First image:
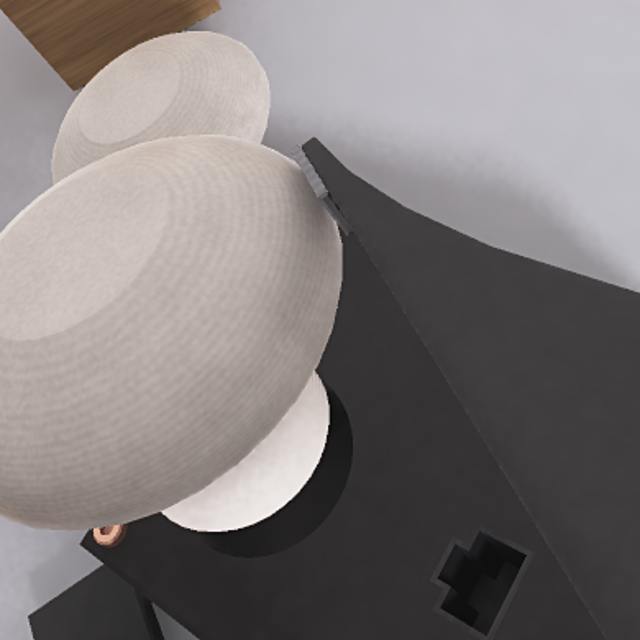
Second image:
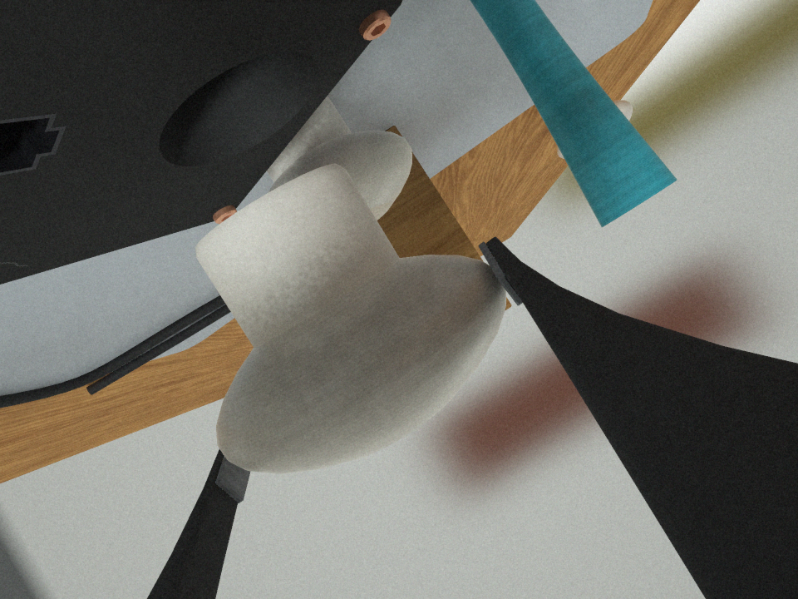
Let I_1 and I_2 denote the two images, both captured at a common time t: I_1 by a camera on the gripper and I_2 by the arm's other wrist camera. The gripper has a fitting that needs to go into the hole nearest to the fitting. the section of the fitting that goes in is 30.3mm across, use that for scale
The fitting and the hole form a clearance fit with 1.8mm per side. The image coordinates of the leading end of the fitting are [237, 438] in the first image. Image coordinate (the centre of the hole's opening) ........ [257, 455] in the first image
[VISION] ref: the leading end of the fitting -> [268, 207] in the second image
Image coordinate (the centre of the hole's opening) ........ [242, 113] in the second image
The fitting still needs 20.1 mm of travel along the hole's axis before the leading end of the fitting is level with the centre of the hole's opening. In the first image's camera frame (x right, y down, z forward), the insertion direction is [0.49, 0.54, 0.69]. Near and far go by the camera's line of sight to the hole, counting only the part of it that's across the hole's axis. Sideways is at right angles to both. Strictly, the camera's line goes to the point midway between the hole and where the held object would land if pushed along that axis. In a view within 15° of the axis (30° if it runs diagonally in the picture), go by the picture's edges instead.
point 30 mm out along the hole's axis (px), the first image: [170, 380]
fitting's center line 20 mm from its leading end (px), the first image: [170, 362]
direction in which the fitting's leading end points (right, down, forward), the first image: [0.49, 0.65, 0.58]
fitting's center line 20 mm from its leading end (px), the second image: [328, 303]
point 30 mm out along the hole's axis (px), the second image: [326, 245]
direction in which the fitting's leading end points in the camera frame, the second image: [-0.52, -0.85, -0.09]
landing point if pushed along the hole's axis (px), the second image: [209, 113]
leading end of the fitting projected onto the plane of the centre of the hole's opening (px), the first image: [291, 485]
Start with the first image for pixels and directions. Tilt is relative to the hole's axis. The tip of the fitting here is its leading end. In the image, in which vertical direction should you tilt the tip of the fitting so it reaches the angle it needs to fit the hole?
Up
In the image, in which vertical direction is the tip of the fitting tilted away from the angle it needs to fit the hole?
Down
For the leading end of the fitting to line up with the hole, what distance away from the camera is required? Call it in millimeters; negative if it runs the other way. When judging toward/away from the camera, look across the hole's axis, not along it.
8.6
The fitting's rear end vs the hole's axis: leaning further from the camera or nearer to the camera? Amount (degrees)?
7 degrees further
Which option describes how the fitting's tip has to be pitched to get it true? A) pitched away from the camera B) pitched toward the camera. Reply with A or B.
A
